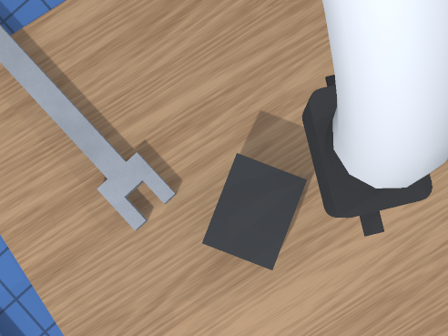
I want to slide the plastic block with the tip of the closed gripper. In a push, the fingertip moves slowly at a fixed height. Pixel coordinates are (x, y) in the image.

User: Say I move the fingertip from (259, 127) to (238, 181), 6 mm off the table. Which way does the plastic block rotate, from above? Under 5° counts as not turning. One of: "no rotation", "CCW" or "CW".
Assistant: CCW
